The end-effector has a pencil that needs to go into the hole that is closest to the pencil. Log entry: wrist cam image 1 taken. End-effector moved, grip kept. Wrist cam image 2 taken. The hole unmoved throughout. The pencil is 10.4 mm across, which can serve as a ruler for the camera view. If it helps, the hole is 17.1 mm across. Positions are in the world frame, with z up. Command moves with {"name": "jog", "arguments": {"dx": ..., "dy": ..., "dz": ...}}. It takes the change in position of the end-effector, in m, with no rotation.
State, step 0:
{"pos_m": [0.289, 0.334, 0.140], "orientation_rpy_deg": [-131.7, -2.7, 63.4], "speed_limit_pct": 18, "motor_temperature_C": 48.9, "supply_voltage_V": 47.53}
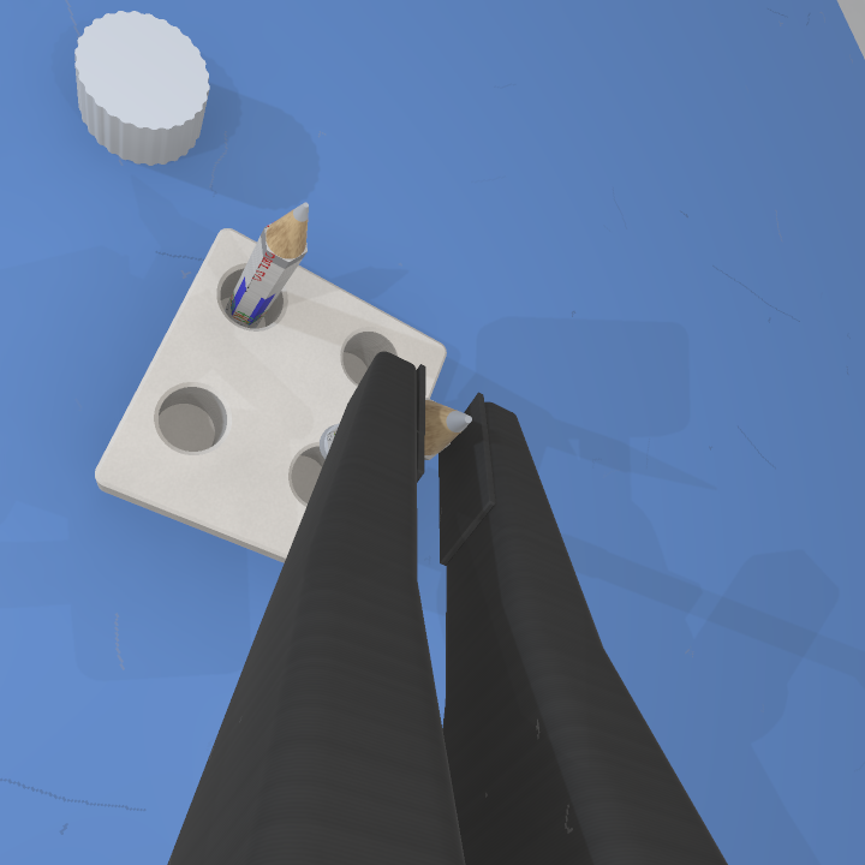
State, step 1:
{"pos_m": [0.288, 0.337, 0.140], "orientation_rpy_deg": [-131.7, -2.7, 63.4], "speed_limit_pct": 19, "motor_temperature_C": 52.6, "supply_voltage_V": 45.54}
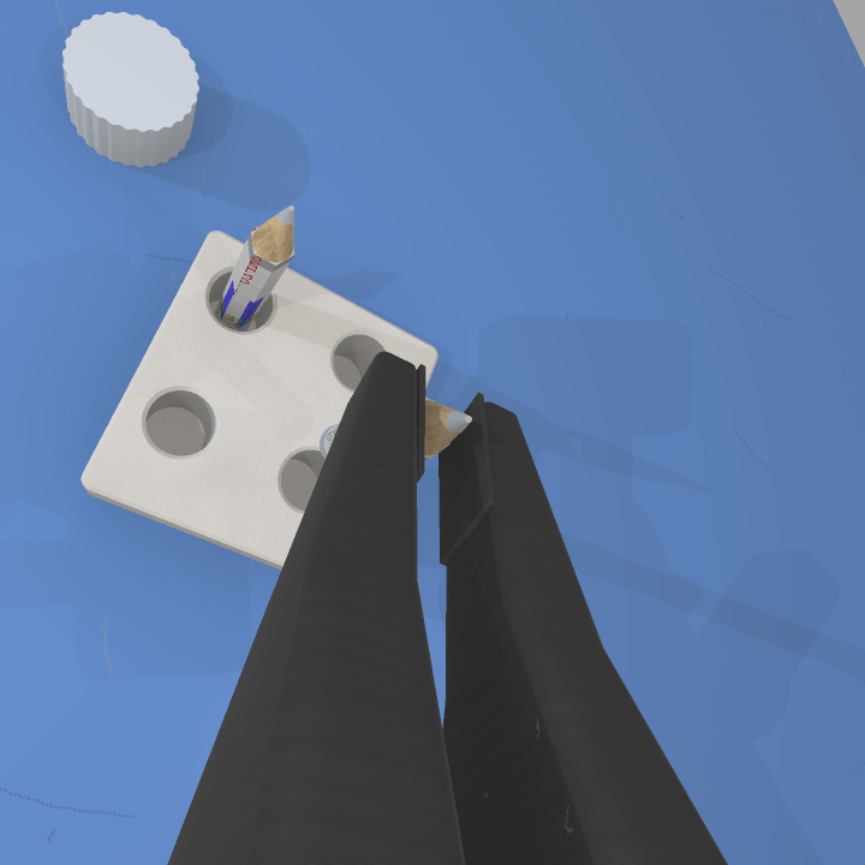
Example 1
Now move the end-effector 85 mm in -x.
{"name": "jog", "arguments": {"dx": -0.085, "dy": 0.000, "dz": 0.000}}

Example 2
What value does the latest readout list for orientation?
[-131.7, -2.7, 63.4]
